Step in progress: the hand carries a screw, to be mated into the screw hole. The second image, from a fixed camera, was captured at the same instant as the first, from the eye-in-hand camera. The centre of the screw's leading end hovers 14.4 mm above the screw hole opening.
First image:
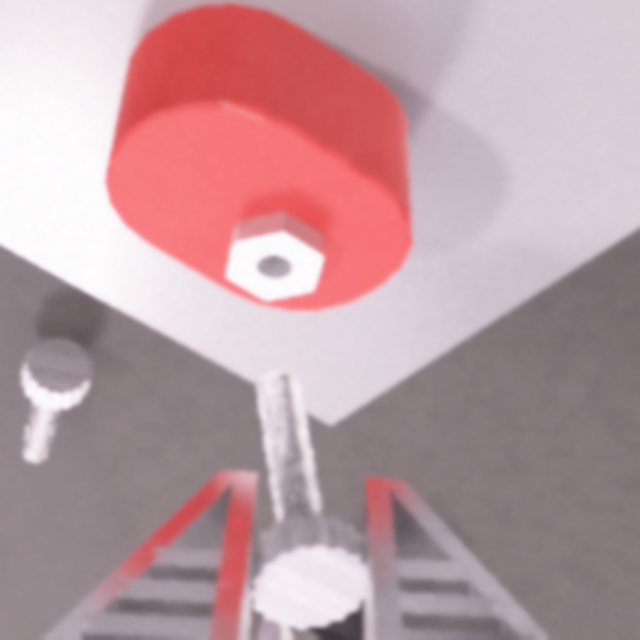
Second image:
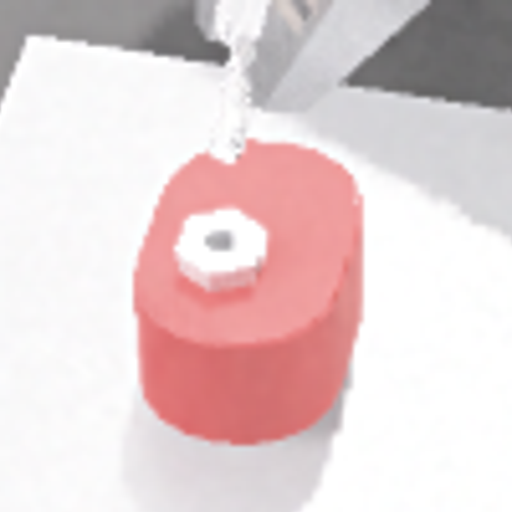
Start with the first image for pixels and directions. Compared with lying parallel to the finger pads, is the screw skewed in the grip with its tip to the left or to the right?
left
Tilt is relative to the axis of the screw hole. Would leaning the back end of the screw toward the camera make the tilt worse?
Yes
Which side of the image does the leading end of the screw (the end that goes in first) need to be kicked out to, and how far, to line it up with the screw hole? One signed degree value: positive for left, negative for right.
-9.2°
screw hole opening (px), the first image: (274, 267)
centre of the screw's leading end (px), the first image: (278, 384)
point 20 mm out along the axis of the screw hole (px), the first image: (264, 440)
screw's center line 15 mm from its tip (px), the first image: (300, 518)
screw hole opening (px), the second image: (221, 241)
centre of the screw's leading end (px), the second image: (225, 148)
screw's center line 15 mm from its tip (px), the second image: (251, 51)
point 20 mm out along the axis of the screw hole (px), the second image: (216, 104)
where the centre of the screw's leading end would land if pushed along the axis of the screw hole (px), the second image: (229, 245)
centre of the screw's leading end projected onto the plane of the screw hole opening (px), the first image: (284, 264)
